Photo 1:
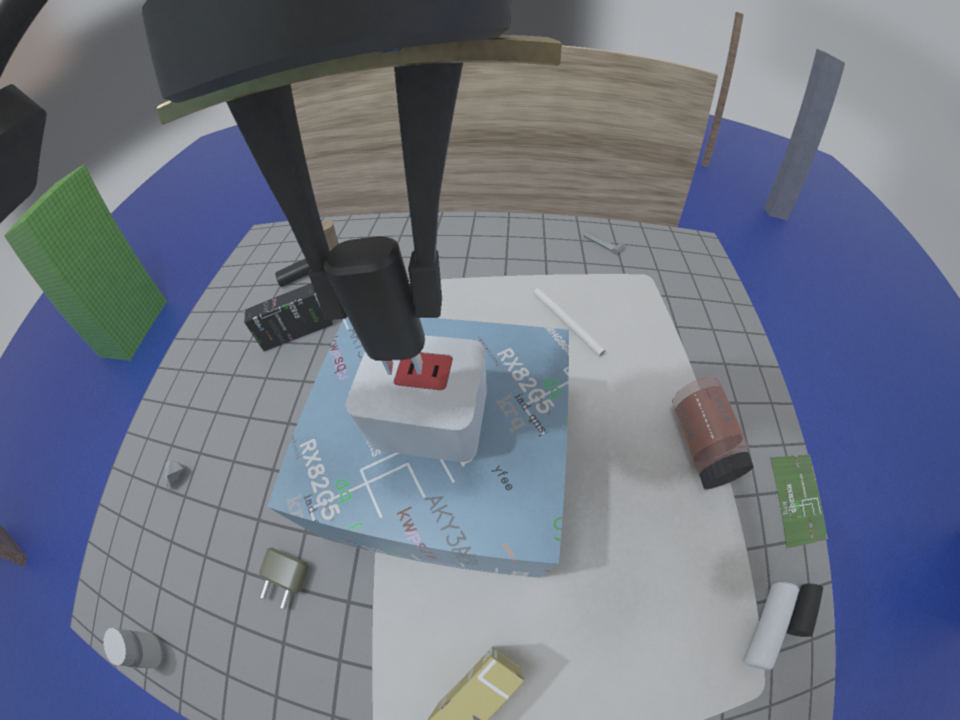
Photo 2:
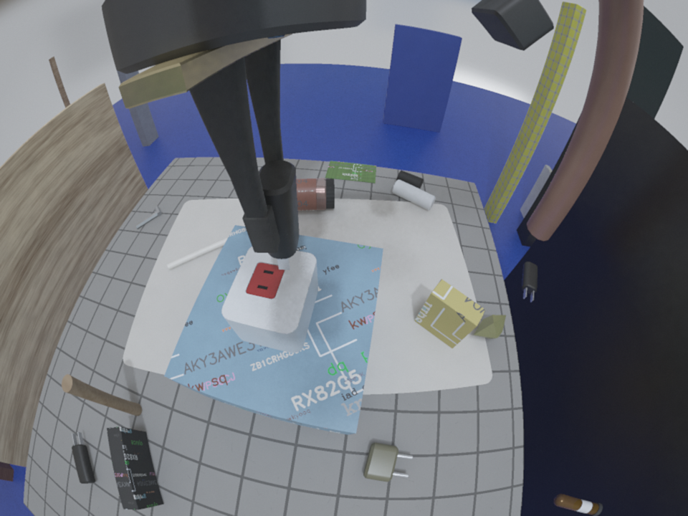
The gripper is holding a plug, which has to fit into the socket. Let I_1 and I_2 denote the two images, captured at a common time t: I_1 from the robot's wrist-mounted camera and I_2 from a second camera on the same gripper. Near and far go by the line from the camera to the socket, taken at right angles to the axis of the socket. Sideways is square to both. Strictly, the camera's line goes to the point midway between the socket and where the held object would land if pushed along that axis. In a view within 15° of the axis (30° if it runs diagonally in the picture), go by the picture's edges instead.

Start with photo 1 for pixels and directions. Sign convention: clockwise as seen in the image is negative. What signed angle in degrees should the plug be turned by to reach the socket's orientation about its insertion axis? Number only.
-8.4

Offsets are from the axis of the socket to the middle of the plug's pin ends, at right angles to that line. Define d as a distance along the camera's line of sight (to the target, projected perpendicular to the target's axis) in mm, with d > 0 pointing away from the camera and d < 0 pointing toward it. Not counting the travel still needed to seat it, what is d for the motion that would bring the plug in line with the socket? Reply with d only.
16.8

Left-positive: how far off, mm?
7.7 mm

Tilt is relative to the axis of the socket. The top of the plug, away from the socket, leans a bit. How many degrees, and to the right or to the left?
2.8° to the left

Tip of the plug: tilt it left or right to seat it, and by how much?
Left by 2.8°

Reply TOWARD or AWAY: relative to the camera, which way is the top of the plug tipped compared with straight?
TOWARD

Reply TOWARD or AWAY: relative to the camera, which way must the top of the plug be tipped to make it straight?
AWAY
